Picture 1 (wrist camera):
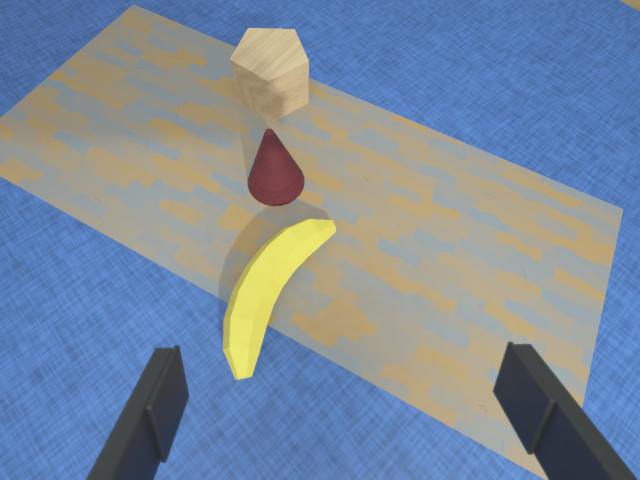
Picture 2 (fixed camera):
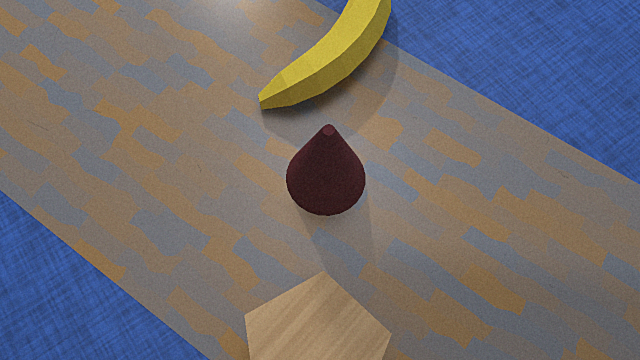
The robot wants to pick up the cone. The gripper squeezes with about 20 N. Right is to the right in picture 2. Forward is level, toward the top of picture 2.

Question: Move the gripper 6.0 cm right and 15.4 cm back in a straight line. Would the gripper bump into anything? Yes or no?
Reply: No
